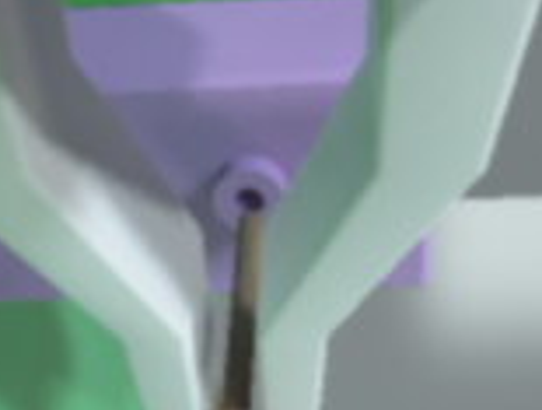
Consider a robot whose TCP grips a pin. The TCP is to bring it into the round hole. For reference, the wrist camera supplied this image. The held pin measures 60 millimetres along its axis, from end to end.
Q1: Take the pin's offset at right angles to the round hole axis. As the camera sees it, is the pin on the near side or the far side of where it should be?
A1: the near side

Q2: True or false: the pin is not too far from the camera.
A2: True

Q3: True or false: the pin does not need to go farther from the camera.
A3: False
